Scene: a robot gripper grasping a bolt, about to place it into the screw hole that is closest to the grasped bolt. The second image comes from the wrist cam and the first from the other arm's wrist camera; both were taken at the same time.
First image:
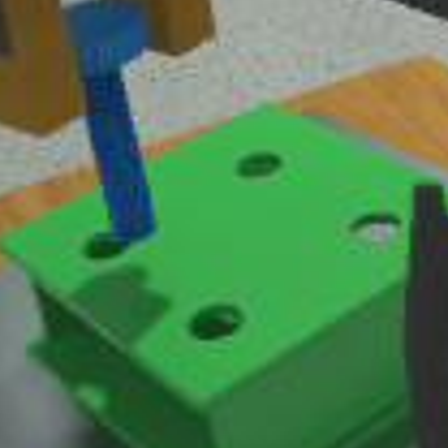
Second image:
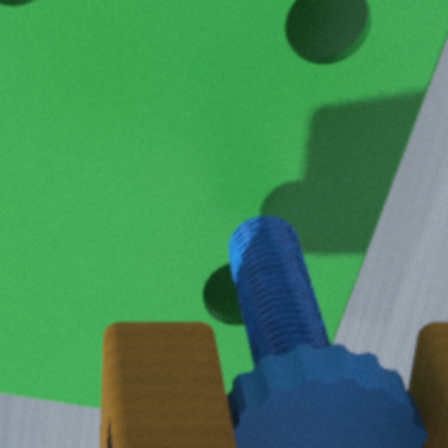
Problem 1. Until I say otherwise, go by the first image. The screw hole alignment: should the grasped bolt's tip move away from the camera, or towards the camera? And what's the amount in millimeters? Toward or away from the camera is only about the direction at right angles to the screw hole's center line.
9.1 mm away

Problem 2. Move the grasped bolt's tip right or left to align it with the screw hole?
Left

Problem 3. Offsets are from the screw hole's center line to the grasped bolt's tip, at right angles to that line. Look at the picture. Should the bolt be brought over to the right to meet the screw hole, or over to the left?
left

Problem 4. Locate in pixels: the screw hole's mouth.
[107, 245]

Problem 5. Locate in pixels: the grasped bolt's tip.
[135, 231]

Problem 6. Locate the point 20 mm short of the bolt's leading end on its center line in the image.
[111, 130]

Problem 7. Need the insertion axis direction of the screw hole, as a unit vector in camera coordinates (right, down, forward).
[0.15, 0.89, 0.42]

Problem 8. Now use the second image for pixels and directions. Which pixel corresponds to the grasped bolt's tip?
[262, 244]

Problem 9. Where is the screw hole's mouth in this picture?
[240, 293]

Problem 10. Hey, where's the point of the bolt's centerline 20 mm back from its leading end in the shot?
[288, 342]

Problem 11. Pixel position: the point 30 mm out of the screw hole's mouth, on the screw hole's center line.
[275, 445]

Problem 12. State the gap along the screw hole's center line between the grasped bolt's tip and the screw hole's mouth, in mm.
6.7

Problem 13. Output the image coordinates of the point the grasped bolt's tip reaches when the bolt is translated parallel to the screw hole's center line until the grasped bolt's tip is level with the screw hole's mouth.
[254, 216]

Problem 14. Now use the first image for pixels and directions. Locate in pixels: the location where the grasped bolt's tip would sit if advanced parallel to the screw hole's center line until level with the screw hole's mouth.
[143, 263]
